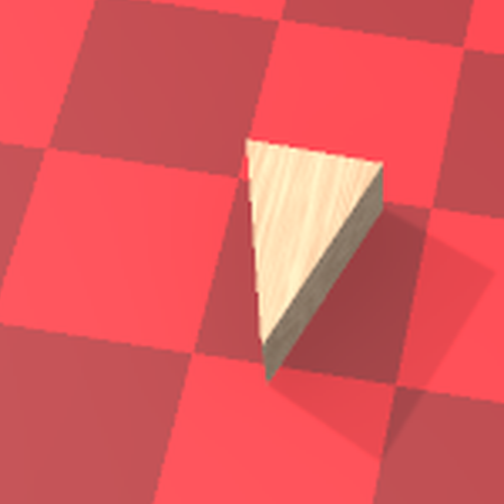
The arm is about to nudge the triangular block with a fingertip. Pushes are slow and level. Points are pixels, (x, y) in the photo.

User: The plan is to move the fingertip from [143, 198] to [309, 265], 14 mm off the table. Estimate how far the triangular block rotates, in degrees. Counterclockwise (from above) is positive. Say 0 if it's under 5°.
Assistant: 38
